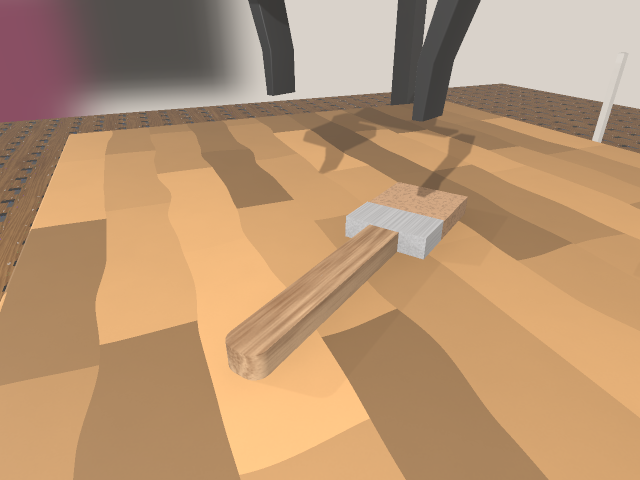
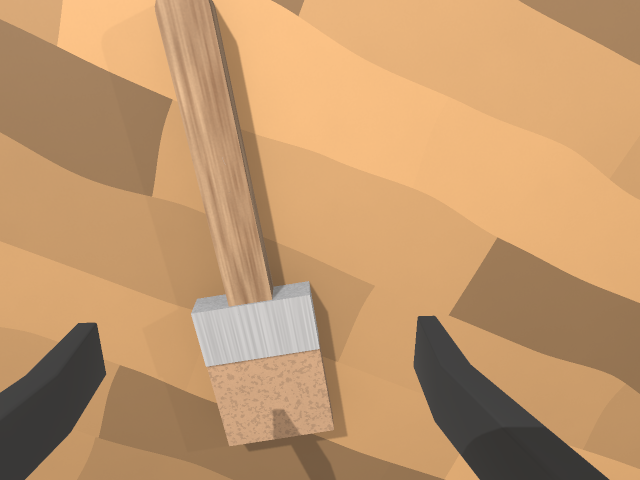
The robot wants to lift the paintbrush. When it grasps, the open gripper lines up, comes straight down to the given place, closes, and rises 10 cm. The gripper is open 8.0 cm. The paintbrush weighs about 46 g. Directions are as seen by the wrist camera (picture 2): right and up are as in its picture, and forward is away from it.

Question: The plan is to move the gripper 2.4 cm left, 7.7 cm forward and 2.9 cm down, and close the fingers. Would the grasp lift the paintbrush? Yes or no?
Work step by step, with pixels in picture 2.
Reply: Open fingertips: (129, 377) and (322, 372)
Their height above the table: 1.8 cm
Way in: clear.
Between the pads: nothing. They close 0.5 cm short of it.
Answer: No

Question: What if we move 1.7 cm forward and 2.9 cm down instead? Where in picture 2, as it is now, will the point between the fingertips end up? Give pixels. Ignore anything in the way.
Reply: (268, 432)

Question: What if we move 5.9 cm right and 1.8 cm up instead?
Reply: (491, 276)

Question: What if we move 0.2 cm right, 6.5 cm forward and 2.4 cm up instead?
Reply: (287, 248)

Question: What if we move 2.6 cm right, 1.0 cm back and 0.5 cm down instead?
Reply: (365, 377)

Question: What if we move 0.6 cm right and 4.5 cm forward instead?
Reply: (293, 317)

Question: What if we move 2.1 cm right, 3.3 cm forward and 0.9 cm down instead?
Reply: (337, 350)

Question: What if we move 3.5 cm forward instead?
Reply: (273, 322)

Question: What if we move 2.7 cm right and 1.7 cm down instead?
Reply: (364, 412)
